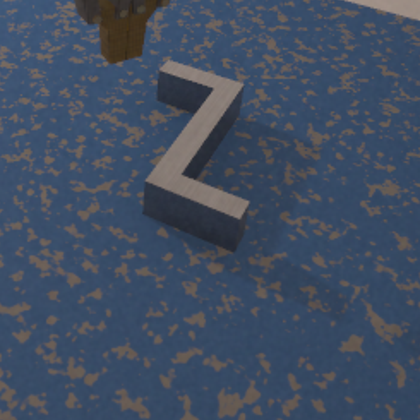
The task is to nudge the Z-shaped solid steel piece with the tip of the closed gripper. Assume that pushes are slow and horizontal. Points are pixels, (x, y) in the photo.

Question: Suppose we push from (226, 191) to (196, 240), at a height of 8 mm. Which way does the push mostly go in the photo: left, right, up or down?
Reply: down

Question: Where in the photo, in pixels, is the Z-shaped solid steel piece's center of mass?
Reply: (197, 144)

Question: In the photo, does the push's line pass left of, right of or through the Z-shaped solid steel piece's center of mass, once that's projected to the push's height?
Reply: Right of it

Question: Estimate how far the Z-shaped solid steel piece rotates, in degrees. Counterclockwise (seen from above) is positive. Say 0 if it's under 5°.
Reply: -11
